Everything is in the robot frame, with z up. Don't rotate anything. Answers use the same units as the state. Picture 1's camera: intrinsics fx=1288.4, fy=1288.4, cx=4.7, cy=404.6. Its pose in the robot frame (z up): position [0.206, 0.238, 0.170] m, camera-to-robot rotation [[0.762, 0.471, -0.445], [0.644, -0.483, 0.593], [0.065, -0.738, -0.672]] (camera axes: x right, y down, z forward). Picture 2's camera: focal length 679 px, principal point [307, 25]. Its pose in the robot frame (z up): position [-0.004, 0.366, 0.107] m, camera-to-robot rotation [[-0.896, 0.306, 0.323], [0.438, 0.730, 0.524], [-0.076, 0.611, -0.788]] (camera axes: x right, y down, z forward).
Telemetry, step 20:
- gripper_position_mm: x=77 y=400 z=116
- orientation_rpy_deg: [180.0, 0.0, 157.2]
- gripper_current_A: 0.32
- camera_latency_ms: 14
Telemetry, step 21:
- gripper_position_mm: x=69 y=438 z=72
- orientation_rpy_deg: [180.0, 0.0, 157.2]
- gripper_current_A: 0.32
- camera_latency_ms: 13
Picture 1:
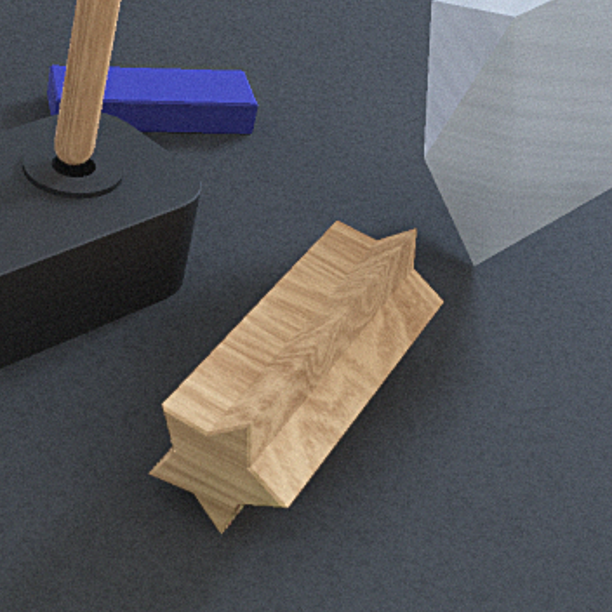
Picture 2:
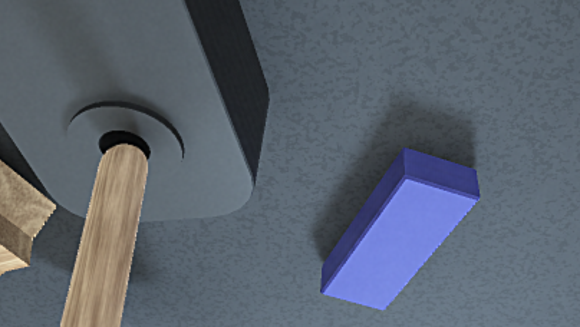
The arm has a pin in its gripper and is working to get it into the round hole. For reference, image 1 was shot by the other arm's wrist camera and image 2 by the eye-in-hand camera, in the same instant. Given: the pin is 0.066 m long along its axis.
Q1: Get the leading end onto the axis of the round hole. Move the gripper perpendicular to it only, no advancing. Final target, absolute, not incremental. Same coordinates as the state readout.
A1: x=70 y=438 z=72
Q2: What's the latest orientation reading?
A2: [180.0, 0.0, 157.2]
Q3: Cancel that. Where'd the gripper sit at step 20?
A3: x=77 y=400 z=116
